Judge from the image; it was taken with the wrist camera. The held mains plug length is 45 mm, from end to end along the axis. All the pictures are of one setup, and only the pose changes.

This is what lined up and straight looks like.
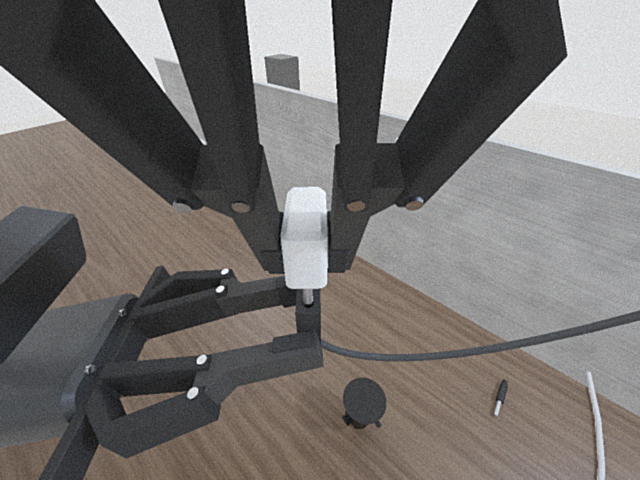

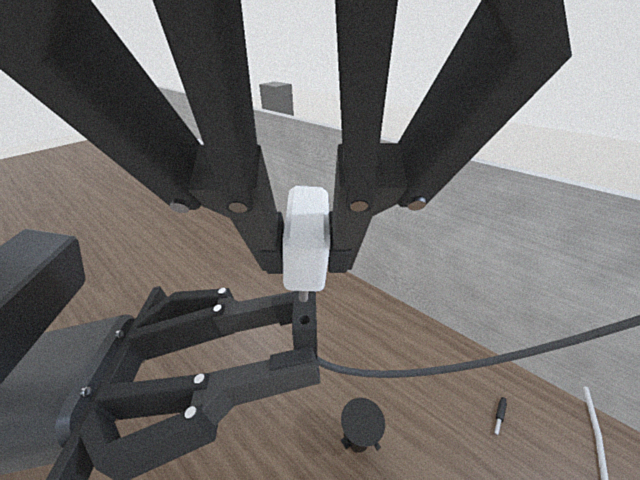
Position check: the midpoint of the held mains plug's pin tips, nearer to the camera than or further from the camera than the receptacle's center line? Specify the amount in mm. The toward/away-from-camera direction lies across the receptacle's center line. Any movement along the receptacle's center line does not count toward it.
4 mm further
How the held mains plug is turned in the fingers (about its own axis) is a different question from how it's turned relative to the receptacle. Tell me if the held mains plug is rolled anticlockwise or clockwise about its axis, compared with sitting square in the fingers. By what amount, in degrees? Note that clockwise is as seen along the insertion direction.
0°
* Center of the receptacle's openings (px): (304, 304)
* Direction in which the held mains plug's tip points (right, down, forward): [-0.07, 0.73, 0.68]

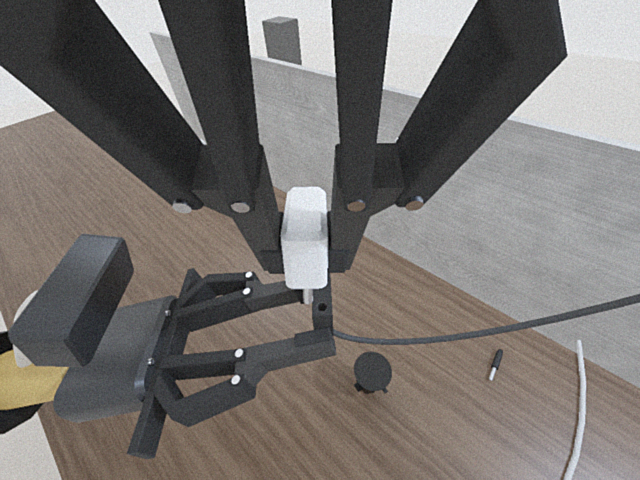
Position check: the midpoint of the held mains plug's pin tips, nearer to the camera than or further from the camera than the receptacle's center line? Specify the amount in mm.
14 mm nearer
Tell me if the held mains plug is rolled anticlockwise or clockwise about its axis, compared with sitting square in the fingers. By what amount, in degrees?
0°
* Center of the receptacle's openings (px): (321, 292)
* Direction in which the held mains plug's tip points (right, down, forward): [0.00, 0.79, 0.61]

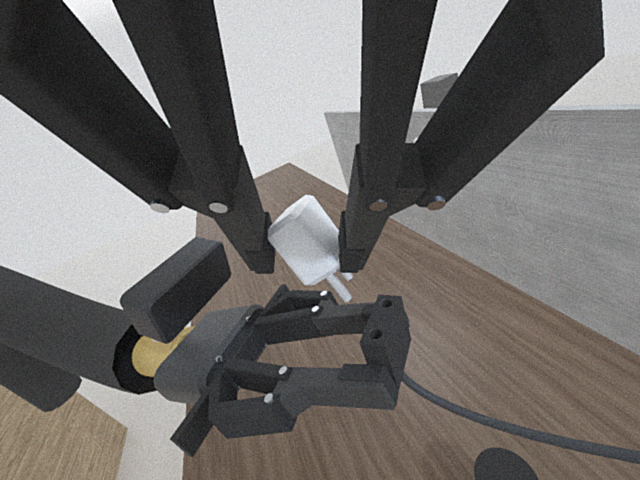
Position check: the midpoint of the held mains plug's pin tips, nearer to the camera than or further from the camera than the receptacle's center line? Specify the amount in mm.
7 mm further
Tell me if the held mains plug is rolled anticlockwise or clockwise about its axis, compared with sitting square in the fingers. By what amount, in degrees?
10° clockwise
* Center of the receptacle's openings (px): (381, 317)
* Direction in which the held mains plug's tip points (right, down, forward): [0.59, 0.78, 0.21]

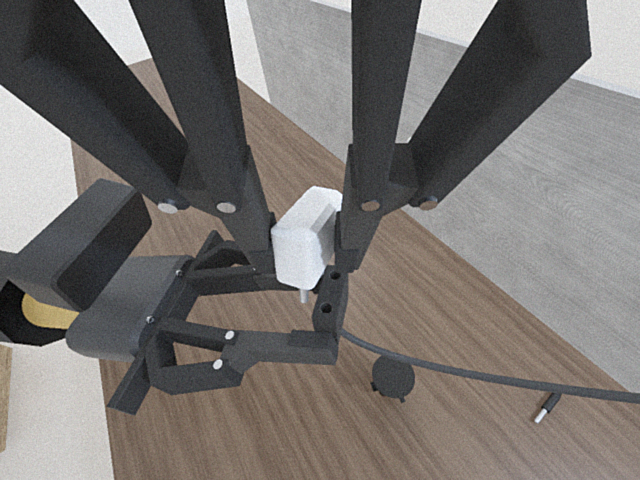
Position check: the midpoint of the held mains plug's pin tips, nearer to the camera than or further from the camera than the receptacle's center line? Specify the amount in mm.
3 mm further
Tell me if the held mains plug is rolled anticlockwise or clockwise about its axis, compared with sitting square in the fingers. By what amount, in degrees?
23° clockwise
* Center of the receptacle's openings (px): (330, 290)
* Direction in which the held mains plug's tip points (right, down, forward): [0.00, 0.79, 0.61]

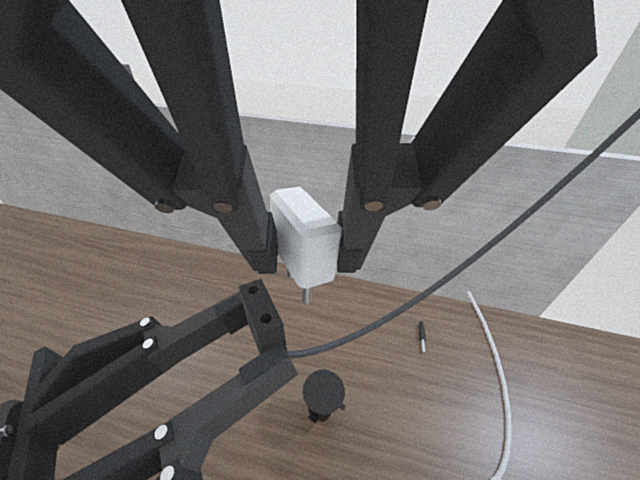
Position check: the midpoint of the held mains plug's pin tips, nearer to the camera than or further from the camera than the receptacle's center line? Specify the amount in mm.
5 mm further
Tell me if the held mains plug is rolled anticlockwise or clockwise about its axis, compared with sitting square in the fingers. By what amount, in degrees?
27° anticlockwise
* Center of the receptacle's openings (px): (259, 302)
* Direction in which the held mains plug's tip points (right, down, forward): [-0.09, 0.82, 0.56]

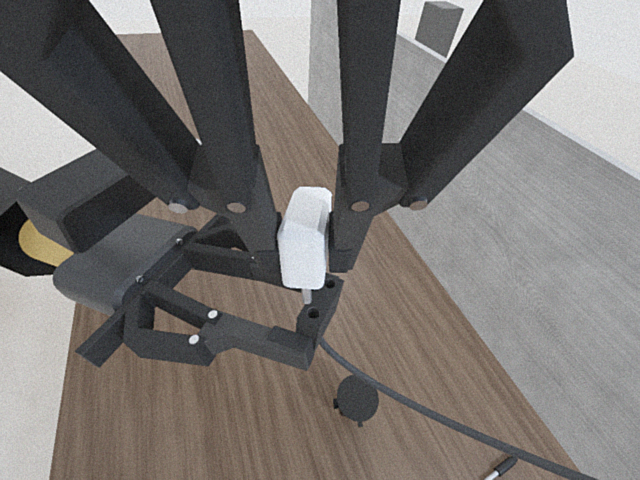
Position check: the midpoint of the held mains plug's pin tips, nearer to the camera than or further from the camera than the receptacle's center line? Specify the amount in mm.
3 mm further
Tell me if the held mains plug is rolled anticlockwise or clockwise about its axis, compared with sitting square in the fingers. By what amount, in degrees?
7° clockwise
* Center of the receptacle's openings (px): (322, 297)
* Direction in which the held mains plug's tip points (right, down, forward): [0.00, 0.79, 0.61]

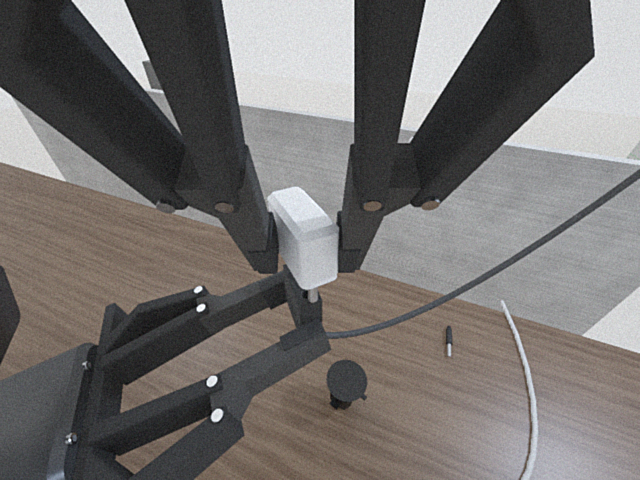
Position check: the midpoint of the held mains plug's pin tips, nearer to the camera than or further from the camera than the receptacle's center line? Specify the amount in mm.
5 mm nearer
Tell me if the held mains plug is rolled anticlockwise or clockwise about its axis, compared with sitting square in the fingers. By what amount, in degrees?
26° anticlockwise
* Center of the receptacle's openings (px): (301, 280)
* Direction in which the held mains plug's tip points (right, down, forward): [0.00, 0.79, 0.61]
